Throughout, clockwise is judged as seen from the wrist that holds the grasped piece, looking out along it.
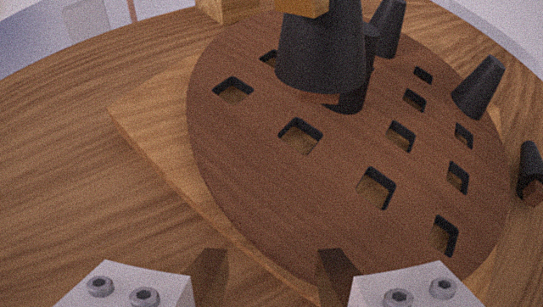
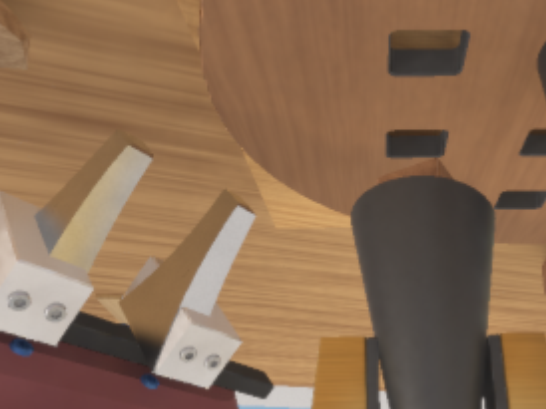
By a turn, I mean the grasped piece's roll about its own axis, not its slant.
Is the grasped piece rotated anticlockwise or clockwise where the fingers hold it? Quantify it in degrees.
Anticlockwise, 28.1°

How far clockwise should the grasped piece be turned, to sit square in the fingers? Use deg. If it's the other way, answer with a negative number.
28.1
